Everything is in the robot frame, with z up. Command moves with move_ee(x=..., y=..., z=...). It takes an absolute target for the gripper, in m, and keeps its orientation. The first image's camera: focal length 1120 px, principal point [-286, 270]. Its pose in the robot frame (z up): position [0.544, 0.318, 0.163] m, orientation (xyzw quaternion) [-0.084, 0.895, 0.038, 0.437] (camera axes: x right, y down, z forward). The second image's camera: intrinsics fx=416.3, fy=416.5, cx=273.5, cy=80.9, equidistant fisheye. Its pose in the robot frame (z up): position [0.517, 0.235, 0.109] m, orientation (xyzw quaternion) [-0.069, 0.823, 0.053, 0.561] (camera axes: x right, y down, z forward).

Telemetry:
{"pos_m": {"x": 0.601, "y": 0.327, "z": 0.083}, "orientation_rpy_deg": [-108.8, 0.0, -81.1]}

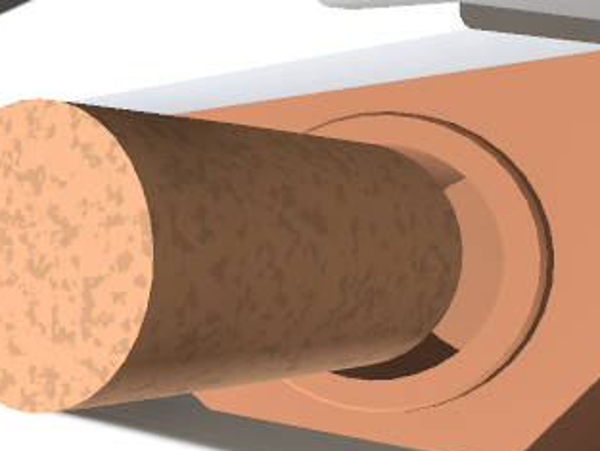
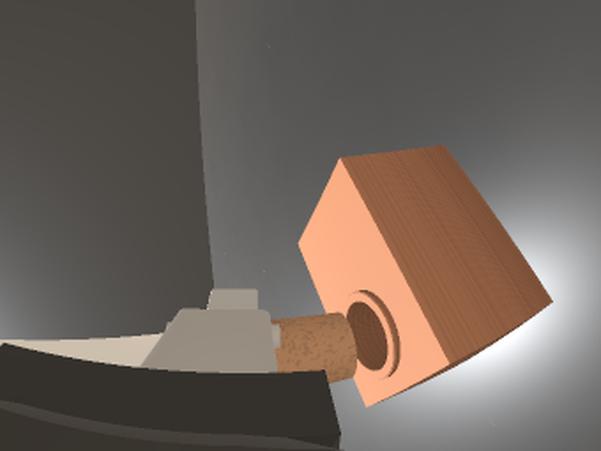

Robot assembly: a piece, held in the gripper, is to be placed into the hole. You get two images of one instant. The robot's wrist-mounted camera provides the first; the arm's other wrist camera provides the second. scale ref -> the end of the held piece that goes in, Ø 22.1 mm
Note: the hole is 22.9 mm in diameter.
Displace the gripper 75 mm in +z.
move_ee(x=0.601, y=0.327, z=0.158)

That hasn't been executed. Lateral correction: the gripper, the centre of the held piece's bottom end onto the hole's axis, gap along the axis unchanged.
move_ee(x=0.602, y=0.328, z=0.083)
